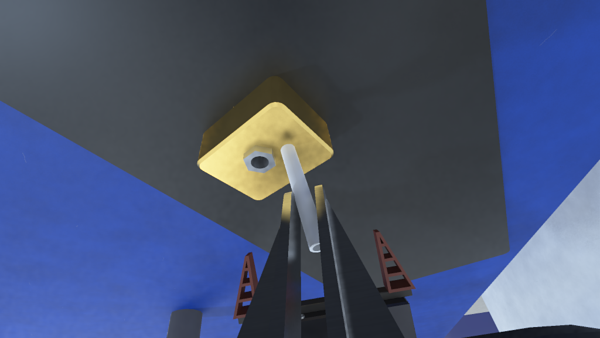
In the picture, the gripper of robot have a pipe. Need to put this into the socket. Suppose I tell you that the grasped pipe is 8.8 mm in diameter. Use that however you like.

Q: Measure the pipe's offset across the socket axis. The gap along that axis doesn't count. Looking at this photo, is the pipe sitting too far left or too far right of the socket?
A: It's sitting too far right.
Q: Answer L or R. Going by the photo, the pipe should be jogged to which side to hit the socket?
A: L
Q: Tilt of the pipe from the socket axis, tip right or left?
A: left
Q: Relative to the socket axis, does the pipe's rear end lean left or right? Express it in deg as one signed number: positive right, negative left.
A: 9
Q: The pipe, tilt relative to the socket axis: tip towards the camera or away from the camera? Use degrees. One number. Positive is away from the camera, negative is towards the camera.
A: 3
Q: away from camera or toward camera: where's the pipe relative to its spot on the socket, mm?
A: toward camera, 12.2 mm
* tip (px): (287, 149)
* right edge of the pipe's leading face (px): (294, 148)
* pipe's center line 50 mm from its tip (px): (309, 216)
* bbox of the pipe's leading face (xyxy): [280, 143, 294, 154]
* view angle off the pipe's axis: 43 degrees
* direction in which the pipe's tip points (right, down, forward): [-0.24, -0.69, 0.68]
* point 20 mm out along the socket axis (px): (259, 187)
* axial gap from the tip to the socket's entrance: 1.6 mm
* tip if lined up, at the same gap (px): (259, 164)
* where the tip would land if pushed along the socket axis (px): (287, 147)
